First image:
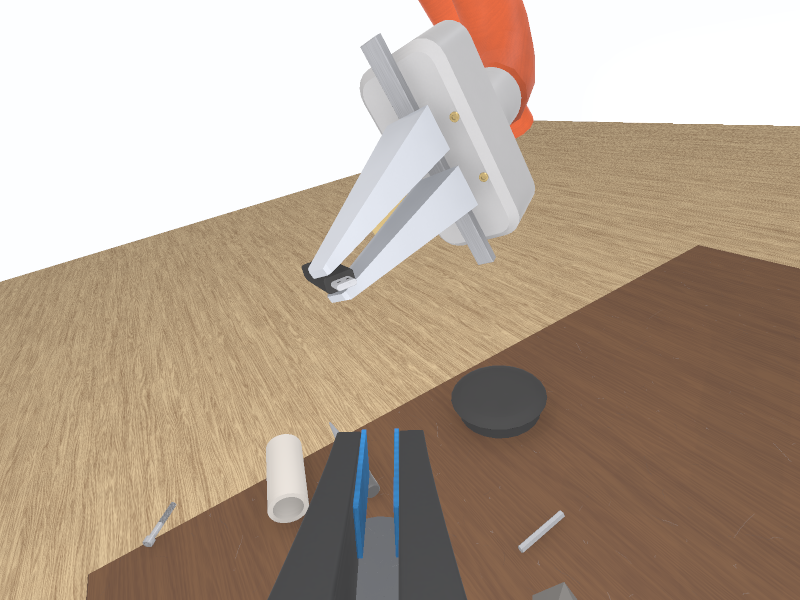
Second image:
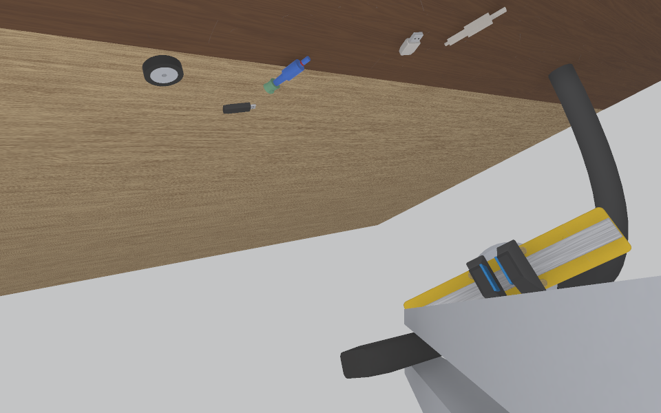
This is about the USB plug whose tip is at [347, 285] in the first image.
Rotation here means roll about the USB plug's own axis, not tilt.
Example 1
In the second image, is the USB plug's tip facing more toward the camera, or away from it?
away

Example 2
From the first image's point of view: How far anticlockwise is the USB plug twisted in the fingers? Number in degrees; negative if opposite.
-18
